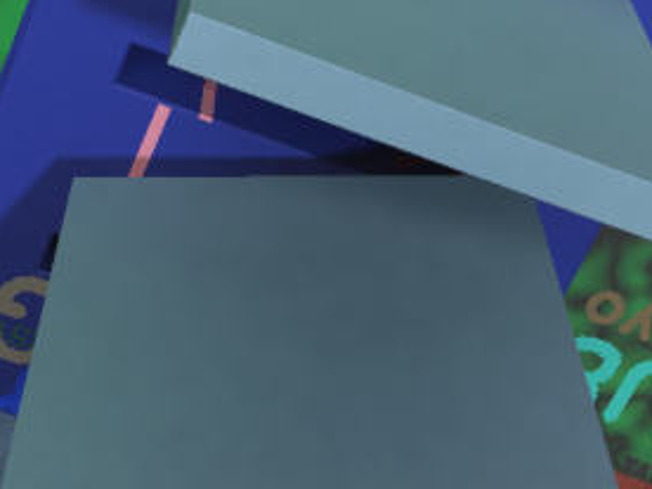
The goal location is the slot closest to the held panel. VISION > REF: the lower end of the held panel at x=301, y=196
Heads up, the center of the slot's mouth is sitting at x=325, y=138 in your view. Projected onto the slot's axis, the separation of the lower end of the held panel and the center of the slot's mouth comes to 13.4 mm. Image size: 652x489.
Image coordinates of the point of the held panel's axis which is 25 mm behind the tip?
x=304, y=305
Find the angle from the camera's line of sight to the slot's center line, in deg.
28
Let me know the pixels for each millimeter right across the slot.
7.2
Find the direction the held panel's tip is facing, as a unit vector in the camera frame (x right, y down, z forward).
[-0.04, -0.35, 0.93]
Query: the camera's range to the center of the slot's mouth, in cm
22.6 cm
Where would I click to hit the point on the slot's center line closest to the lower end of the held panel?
x=326, y=187
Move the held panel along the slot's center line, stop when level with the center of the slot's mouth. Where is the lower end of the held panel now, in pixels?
x=301, y=146
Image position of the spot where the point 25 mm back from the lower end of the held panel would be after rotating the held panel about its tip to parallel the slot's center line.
x=300, y=306
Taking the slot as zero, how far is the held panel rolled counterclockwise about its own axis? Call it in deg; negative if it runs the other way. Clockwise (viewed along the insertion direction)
22
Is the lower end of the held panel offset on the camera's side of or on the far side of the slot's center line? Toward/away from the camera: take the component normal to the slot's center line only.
far side
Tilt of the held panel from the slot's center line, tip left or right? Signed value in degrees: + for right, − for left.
-1
